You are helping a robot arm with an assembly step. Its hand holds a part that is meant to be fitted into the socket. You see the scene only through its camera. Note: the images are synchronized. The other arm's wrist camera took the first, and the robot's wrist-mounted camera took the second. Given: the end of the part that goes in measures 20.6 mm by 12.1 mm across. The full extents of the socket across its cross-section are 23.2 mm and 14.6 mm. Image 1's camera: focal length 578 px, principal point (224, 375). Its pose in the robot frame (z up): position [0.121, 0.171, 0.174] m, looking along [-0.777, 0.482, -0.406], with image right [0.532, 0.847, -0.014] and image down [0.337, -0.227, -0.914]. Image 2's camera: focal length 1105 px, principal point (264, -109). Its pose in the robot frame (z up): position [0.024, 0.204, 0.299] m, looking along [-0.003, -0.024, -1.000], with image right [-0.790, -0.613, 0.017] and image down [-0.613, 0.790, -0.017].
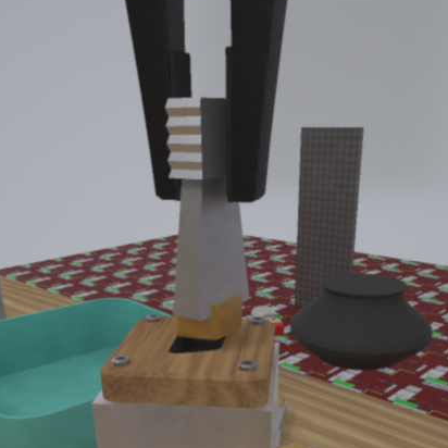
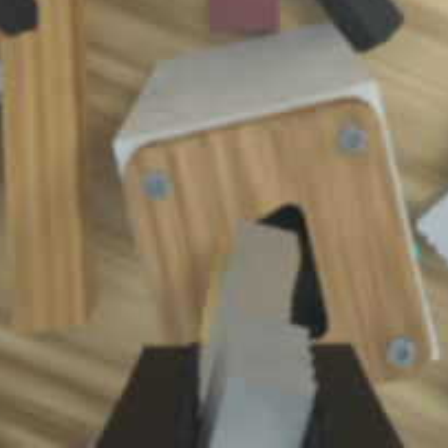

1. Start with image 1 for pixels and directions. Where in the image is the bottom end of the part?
(213, 329)
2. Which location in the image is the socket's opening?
(199, 339)
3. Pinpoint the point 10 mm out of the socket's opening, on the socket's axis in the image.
(198, 306)
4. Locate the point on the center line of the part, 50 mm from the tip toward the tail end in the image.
(209, 142)
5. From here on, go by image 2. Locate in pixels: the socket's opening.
(274, 278)
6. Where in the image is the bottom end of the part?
(247, 284)
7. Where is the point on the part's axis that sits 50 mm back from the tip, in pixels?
(248, 428)
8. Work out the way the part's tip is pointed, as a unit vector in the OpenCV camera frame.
[-0.02, 0.02, 1.00]
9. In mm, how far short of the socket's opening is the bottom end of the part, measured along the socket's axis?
4 mm
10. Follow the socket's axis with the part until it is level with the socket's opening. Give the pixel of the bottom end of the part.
(247, 277)
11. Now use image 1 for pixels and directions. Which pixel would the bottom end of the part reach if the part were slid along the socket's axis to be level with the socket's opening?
(213, 341)
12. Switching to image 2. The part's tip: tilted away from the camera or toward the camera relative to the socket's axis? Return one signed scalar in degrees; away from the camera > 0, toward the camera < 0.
0
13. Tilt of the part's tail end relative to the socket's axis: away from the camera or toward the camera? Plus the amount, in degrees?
0°
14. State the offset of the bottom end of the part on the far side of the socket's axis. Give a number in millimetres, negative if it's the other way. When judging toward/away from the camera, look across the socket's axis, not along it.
0
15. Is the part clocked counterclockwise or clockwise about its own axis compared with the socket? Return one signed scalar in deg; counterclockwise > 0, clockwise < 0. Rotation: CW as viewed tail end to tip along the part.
-28
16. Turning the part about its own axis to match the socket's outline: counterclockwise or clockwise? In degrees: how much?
counterclockwise, 28°
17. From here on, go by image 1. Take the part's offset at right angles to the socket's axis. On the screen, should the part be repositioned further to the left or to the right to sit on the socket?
It should be repositioned further to the left.
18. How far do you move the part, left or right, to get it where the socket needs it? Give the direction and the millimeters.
4 mm left
